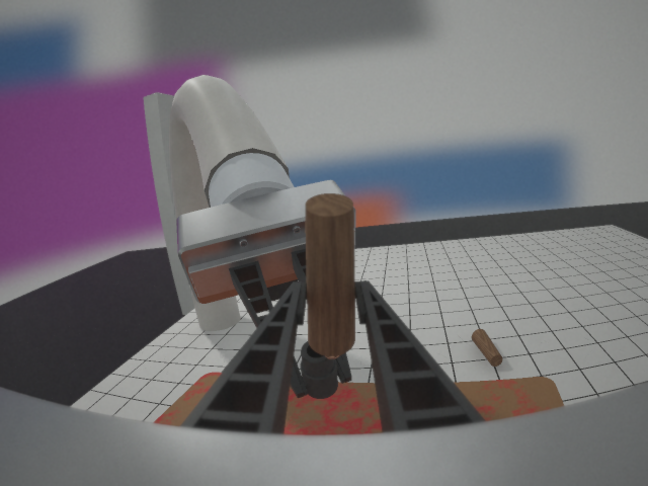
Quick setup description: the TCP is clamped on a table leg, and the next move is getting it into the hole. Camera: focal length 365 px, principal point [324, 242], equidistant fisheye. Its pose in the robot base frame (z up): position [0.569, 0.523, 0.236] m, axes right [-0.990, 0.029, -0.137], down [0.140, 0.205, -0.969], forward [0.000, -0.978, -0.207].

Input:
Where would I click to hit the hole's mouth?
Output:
[316, 350]
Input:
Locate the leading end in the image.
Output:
[331, 352]
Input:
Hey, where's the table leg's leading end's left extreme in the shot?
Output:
[323, 353]
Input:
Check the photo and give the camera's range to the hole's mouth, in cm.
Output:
16.5 cm
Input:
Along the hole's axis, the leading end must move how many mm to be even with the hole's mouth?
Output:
0.8 mm
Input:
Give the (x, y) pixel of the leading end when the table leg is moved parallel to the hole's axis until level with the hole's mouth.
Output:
[332, 353]
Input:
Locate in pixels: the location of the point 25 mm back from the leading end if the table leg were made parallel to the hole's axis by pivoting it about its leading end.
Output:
[328, 314]
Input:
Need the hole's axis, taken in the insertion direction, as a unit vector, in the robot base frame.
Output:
[0.05, -0.41, -0.91]
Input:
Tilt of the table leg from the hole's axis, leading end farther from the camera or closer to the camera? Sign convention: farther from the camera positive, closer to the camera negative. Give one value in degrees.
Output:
-1
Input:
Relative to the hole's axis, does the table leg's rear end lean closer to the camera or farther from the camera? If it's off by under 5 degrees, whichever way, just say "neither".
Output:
neither
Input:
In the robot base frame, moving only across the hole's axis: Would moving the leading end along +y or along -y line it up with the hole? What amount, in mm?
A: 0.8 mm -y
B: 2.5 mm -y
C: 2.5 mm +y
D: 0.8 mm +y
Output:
B
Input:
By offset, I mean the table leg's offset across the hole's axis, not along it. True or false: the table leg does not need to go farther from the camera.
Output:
False
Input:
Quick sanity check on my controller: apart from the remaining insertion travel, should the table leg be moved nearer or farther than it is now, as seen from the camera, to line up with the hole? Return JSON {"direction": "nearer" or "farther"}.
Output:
{"direction": "farther"}
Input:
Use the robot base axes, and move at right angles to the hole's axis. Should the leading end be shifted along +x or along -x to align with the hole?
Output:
+x
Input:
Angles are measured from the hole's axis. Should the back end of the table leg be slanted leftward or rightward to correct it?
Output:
It should be slanted leftward.
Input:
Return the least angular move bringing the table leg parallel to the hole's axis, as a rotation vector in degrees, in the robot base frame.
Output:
[-1, 2, -1]
